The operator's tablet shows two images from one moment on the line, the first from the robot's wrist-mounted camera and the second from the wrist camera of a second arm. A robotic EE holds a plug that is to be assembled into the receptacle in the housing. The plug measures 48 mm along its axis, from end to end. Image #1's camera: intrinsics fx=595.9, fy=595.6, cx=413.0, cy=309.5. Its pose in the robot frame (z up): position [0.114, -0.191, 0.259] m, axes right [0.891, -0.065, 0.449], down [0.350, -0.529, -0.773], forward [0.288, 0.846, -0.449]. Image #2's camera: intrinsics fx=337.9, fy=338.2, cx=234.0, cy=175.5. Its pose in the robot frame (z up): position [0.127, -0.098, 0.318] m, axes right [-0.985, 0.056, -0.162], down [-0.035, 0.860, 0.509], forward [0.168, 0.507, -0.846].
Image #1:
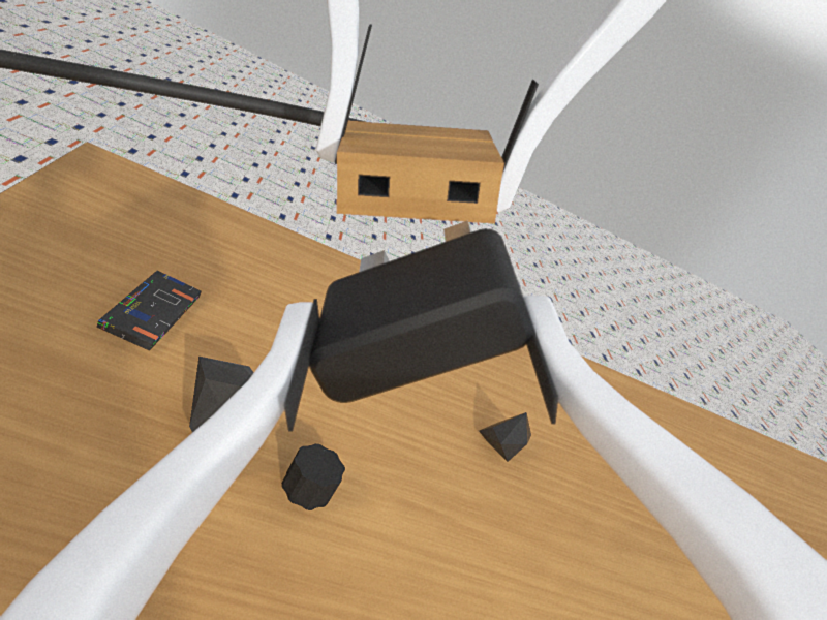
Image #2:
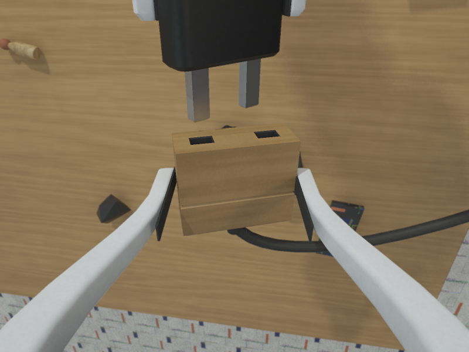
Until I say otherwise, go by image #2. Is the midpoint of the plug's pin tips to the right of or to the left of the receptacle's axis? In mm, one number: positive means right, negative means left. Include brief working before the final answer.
Tip at (225, 112), receptacle at (234, 137)
Gap along the axis ≈ 3.6 mm
Pushed straight in, it lands at (225, 121)
Its miss has a component of 9.6 px left
Scale that way ≈ 2.9 px/mm
Offset = 9.6 / 2.9 = 3.3 mm
=> -3.3

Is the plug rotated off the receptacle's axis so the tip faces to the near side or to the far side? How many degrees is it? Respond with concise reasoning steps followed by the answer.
If it were straight, the plug would be seen about 69° from end-on
It's seen about 69° from end-on
Its rear end leans 69 - 69 = 0°
=> 0°

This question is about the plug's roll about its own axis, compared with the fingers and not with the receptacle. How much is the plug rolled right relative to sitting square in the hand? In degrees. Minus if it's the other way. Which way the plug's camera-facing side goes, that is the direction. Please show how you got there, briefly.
Across its tip, its midline runs from (191, 121) to (255, 104)
Square in the fingers, that would run from (185, 116) to (261, 108)
So it's rolled about 19° right
=> +19

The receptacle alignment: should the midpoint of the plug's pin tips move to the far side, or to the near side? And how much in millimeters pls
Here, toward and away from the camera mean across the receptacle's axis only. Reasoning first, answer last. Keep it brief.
Image #2: tip at (225, 112), receptacle at (234, 137)
Image #1: tip at (416, 245), receptacle at (418, 188)
Let g be the gap along the axis, d the offset away from image #2's camera, and s the offset to the right in image #2
s ≈ -3.3 mm
In image #2 it looks 8.7 mm out along the axis: 0.91 g + 0.42 d + 0.01 s = 8.7
In image #1 it looks 13.9 mm out along the axis: 0.32 g + 0.89 d - 0.32 s = 13.9
Solving: g = 3.5 mm, d = 13.2 mm
=> 13.2 mm to the near side

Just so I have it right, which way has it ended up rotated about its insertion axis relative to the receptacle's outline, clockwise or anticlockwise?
Anticlockwise

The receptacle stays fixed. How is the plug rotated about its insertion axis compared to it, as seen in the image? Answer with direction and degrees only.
counterclockwise 25 degrees
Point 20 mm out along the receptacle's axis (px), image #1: (420, 219)
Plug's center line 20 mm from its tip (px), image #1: (417, 282)
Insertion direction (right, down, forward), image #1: [-0.01, -0.51, 0.86]
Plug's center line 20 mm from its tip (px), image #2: (224, 53)
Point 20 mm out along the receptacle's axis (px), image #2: (235, 75)
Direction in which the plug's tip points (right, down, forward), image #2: [-0.01, 0.85, 0.52]
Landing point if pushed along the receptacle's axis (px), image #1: (416, 239)

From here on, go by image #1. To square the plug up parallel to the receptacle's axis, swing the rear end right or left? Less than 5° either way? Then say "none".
none
